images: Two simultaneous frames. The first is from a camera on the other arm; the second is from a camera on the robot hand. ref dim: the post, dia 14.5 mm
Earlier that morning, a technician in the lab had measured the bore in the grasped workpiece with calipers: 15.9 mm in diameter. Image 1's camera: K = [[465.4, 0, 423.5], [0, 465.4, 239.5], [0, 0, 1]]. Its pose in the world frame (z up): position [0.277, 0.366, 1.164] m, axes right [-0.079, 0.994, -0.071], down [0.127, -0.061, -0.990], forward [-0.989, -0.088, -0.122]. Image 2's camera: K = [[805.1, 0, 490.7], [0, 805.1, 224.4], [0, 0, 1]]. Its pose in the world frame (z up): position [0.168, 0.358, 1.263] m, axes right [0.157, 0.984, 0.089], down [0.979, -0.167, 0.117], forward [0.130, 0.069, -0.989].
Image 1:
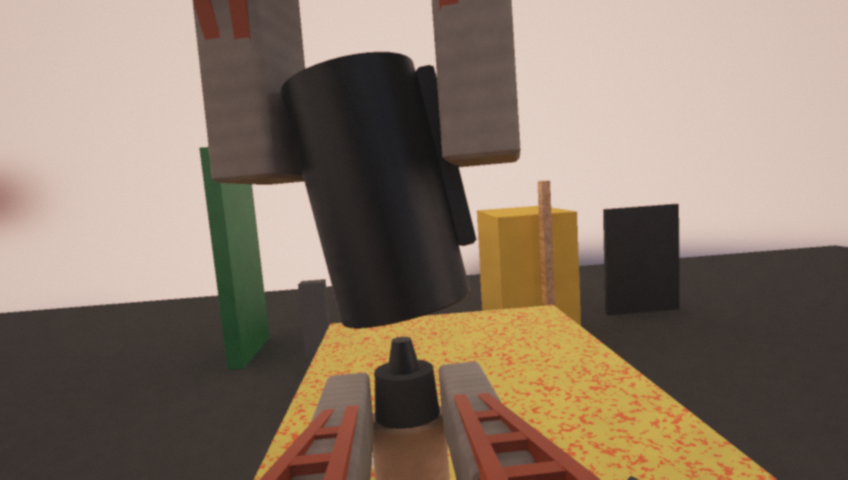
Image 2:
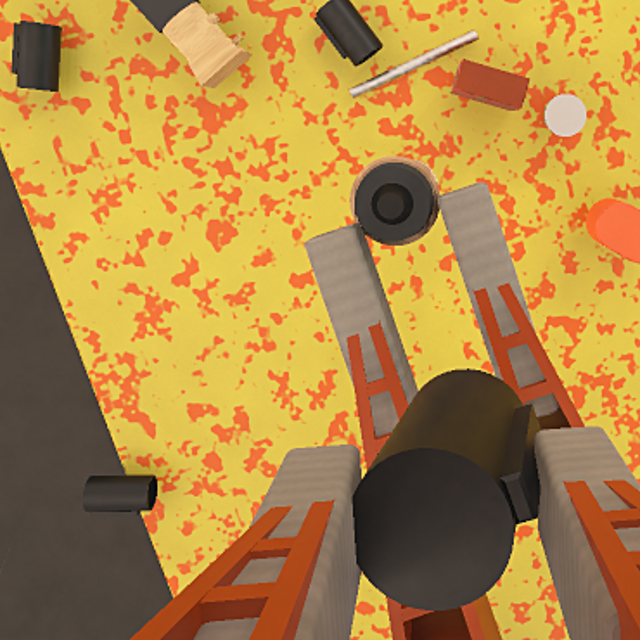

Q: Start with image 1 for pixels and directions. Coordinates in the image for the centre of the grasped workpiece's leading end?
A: [406, 307]
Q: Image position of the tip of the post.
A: [401, 339]
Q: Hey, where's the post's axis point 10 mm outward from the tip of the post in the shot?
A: [397, 294]
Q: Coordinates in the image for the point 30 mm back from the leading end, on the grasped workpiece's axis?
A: [353, 99]
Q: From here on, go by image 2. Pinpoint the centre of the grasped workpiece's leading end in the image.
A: [467, 428]
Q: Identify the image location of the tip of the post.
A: [390, 205]
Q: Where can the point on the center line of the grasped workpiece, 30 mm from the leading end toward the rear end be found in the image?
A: [433, 519]
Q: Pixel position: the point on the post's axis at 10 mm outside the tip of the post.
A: [387, 209]
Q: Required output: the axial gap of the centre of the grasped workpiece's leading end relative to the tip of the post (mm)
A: 15 mm
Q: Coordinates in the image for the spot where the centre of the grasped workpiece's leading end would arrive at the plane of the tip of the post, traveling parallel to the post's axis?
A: [463, 400]
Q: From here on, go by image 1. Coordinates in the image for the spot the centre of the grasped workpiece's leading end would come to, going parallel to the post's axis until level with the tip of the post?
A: [414, 406]
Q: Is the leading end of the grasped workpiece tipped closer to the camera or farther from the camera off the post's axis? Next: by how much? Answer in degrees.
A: Closer, 2°
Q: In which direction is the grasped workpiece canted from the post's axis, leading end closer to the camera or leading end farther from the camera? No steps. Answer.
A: Closer
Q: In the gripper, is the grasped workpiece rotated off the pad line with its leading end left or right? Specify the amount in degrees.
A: Right, 10°
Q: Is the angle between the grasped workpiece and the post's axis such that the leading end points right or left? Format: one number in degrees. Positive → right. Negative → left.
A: 10
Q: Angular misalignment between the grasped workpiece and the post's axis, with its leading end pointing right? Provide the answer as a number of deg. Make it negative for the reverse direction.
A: 10
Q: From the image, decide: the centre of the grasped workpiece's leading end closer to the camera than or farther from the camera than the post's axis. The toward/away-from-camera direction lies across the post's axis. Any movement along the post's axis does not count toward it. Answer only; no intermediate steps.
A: Closer
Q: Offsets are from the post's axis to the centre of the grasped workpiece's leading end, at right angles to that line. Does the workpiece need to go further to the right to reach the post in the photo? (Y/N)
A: N
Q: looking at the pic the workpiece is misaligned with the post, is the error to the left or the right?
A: to the right
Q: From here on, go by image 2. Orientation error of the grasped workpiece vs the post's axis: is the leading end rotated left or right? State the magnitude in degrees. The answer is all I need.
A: Right, 10°
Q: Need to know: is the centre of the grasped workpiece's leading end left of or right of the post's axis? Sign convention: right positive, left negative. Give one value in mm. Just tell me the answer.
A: 12
